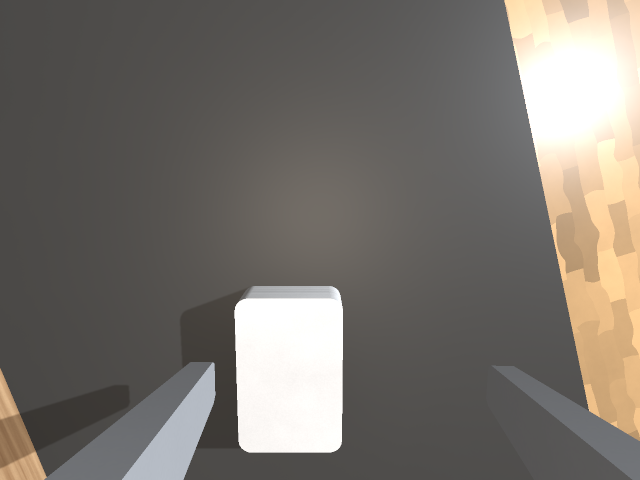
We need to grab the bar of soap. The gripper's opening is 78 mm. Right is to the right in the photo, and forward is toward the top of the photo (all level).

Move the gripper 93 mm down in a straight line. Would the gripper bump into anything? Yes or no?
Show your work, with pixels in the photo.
Path of the gripper's tip: (351, 381) to (337, 292)
Height above the table: 108 mm to 15 mm
After 84 mm, a finger hits the bar of soap at (249, 306).
Answer: Yes
